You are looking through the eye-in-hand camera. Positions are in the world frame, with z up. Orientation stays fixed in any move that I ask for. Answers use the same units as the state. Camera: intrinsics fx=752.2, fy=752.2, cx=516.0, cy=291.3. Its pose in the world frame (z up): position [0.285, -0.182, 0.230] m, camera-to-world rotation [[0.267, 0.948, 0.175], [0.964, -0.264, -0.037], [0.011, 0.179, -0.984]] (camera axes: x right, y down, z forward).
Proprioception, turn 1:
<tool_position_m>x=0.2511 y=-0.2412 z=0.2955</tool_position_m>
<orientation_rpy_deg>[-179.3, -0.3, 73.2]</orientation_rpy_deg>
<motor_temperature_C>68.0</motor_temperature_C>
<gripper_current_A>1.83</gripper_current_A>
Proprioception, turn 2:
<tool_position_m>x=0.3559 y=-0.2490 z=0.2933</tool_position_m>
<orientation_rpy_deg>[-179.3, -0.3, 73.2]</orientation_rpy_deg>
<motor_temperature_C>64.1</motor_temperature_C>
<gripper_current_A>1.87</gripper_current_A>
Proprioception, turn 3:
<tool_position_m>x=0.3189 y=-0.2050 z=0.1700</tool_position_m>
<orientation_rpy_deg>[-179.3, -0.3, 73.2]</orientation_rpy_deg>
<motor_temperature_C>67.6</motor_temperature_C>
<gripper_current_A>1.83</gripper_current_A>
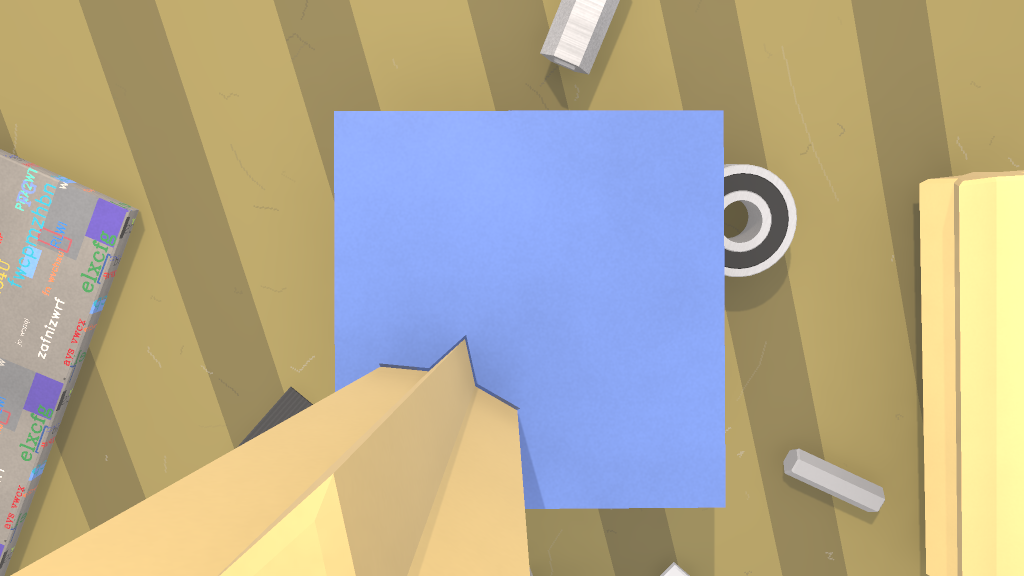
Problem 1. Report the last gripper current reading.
1.83 A
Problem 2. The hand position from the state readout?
x=0.3189 y=-0.2050 z=0.1700
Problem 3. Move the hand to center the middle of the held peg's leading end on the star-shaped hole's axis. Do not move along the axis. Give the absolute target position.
x=0.3187 y=-0.2049 z=0.1700
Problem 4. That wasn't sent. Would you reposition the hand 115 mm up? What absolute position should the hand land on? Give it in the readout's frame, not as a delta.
x=0.3189 y=-0.2050 z=0.2850
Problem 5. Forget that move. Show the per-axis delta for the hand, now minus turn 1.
x=0.0678 y=0.0362 z=-0.1255
